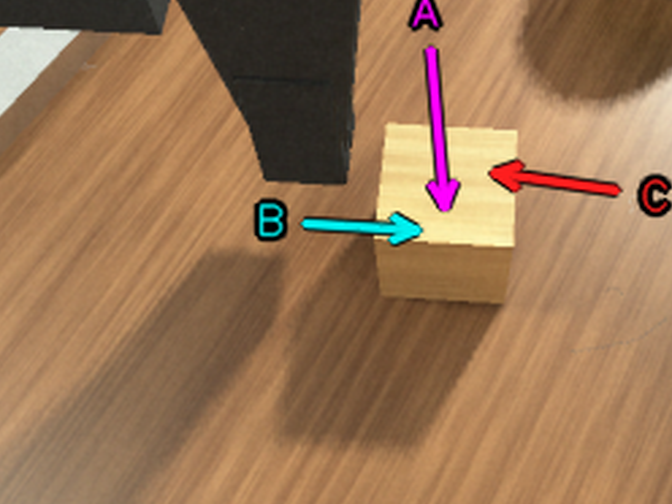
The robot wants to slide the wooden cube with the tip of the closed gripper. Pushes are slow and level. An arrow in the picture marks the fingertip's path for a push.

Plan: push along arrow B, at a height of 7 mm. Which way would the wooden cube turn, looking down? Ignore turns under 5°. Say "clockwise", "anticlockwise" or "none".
none
